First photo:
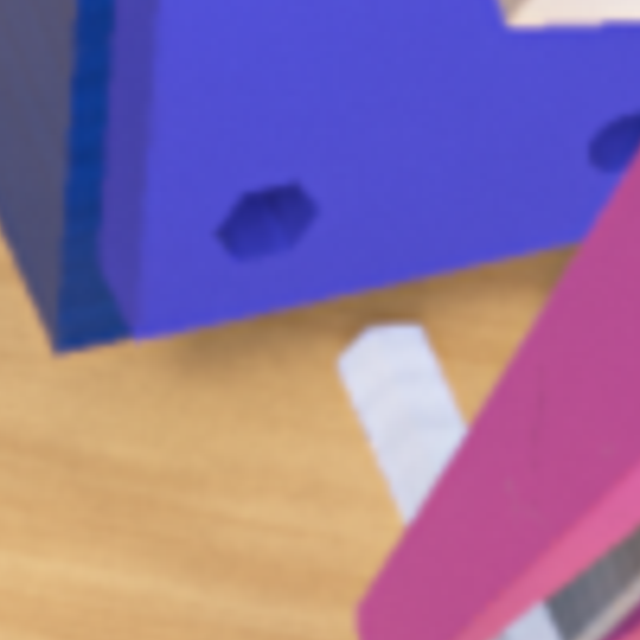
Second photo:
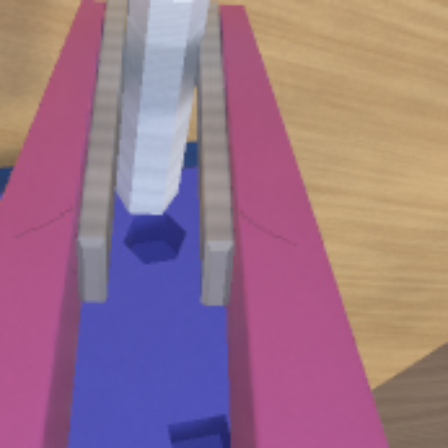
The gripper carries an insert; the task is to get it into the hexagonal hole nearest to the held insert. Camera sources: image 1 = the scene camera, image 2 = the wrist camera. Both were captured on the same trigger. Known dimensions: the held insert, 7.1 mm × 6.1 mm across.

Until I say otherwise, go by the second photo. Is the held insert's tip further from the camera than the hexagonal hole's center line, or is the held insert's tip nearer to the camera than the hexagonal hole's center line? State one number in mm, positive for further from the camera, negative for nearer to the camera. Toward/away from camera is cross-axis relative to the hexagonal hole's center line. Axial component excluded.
-3.4
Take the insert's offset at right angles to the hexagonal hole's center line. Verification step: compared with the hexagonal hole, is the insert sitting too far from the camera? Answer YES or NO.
NO
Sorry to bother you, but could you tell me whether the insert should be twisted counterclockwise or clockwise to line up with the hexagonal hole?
Counterclockwise
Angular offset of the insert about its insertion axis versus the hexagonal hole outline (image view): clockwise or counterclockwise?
clockwise
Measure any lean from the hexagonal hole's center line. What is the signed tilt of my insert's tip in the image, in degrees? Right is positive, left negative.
-2.1°
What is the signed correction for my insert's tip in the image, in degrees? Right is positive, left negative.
2.1°
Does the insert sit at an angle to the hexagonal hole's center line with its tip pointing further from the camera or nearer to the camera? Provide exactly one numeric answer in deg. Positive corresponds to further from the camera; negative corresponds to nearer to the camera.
-1.0
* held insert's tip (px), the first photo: (381, 353)
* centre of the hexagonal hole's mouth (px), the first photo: (267, 222)
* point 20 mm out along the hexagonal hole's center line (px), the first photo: (367, 426)
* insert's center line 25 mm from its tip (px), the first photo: (503, 632)
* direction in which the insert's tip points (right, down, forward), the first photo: [-0.29, -0.60, 0.75]
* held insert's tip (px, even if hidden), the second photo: (145, 192)
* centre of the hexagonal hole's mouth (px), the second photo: (154, 237)
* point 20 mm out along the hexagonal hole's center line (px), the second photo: (160, 151)
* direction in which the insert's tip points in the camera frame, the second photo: [-0.08, 0.67, 0.73]
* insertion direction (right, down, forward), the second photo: [-0.04, 0.66, 0.75]
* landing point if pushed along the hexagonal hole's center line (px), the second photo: (142, 260)
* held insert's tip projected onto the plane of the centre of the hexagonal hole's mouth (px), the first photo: (298, 187)
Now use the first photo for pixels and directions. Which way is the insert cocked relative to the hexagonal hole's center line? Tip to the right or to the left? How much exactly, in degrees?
right, 2.3°
